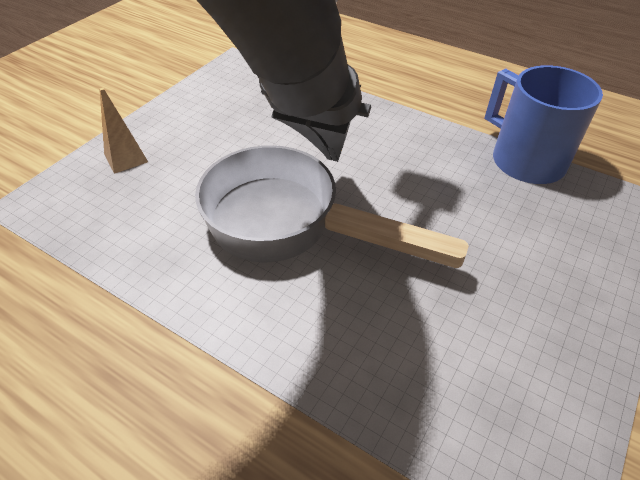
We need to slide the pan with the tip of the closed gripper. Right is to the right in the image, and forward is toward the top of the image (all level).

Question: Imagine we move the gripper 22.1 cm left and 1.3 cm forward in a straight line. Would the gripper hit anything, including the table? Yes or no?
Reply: Yes
